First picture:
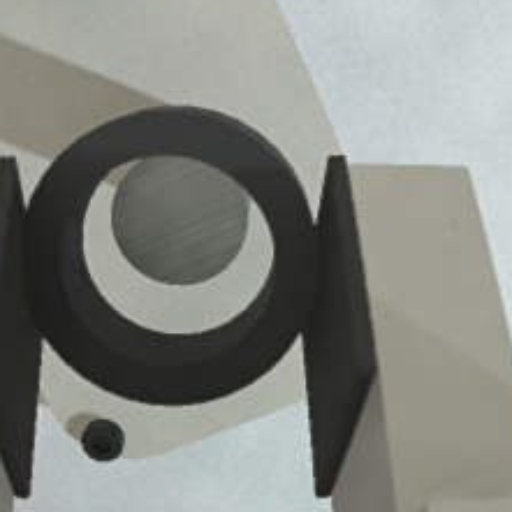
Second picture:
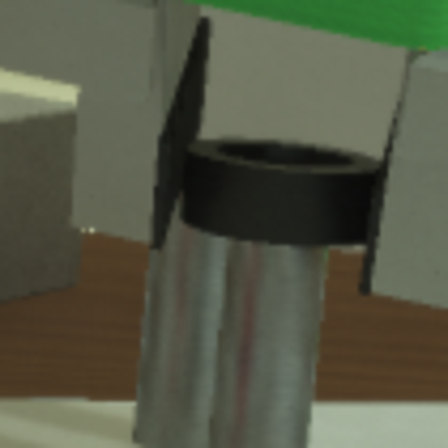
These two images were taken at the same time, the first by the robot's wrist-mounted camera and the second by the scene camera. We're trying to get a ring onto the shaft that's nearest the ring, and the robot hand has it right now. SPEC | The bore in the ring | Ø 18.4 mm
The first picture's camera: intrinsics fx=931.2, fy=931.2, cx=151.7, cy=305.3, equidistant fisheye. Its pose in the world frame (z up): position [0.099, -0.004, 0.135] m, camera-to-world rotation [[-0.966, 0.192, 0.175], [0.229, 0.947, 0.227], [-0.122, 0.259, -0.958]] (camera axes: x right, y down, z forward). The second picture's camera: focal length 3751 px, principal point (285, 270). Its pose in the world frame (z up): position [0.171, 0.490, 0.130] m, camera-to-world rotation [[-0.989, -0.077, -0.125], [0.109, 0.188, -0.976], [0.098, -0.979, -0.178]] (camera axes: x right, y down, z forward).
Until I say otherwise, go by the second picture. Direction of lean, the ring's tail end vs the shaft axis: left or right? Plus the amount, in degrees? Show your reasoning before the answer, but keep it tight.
Leading end at (277, 228)
10 mm back along its center line: (285, 153)
If it were straight, that would be at (285, 153)
The difference has a component of 0.1 px left
At about 7.68 px/mm, that's 0.1 / 7.68 = 0.0 mm
Its tail end leans asin(0.0 / 10) = 0° that way
Final answer: 0 degrees
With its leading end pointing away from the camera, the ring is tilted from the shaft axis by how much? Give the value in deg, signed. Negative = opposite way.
0
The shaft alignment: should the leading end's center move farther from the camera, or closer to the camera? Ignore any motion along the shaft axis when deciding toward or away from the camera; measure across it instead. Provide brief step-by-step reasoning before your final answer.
Leading end at (277, 228), shaft at (278, 235)
Gap along the axis ≈ 1.3 mm
Pushed straight on, it lands at (276, 237)
Its miss has a component of 2.6 px closer to the camera
Scale that way ≈ 1.28 px/mm
Offset = 2.6 / 1.28 = 2.0 mm
Final answer: Farther
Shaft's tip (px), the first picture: (179, 218)
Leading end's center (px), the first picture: (177, 241)
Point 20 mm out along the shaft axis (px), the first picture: (153, 263)
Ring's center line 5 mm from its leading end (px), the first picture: (172, 252)
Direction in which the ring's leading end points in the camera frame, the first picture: [0.12, -0.26, 0.96]
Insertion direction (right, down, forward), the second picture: [-0.10, 0.98, 0.18]
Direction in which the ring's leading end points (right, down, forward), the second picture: [-0.10, 0.98, 0.18]
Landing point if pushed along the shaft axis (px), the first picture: (178, 238)
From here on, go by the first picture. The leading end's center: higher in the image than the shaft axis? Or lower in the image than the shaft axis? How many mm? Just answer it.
Lower, 2.0 mm
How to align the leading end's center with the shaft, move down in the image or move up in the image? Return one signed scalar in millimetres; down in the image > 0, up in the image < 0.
-2.0
